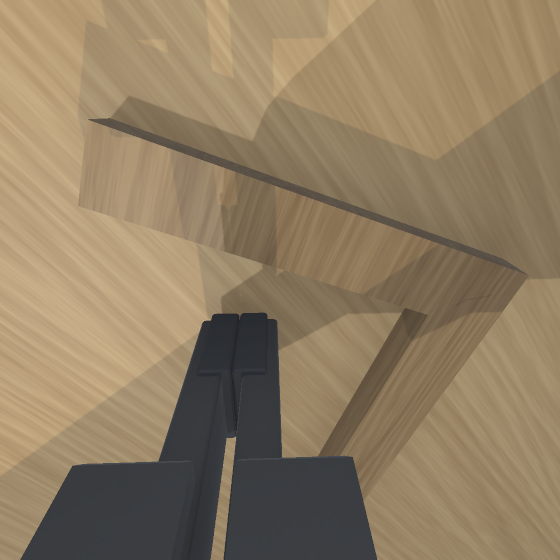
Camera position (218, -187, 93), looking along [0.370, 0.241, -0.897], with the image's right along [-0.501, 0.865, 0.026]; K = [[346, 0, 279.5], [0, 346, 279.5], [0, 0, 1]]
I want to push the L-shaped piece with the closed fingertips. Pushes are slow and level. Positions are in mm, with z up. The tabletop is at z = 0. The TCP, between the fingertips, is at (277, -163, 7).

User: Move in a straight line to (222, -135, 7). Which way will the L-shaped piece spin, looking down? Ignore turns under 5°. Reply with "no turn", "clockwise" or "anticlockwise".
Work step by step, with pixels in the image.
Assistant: The push goes from (242, 343) to (434, 236).
In the image, it goes mostly right.
The center of mass is at (339, 375).
The push's line passes above the center of mass.
Pushing right, above the center of mass, turns it clockwise.
Answer: clockwise
